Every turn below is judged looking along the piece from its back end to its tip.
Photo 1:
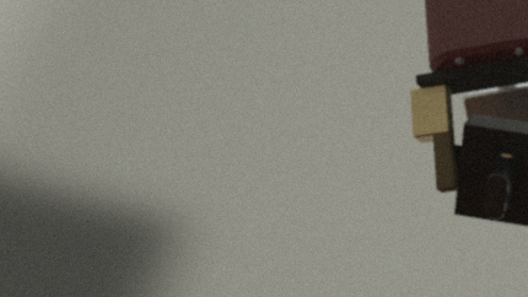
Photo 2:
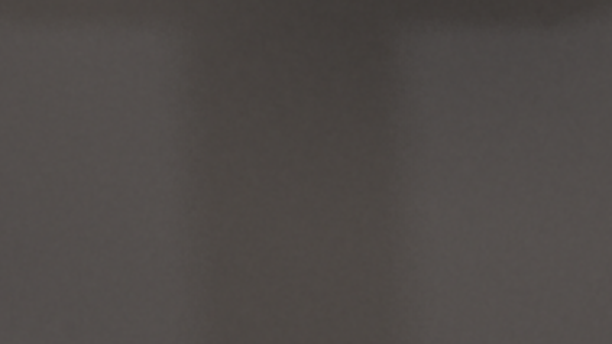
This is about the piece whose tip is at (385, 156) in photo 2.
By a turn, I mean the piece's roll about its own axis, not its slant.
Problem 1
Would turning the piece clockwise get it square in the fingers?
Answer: Yes
